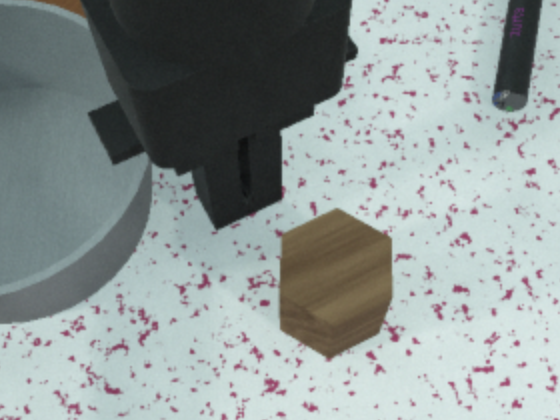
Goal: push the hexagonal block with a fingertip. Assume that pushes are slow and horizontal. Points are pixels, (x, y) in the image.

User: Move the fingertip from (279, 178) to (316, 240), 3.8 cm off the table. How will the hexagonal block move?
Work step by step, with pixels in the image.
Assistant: In the image, it goes mostly down.
The center of mass is at (332, 286). Projected to the push's height, it's at (335, 271).
The push's line passes through the center of mass.
Pushing down, through the center of mass, slides it with almost no turn.
Answer: It slides along with almost no turn.
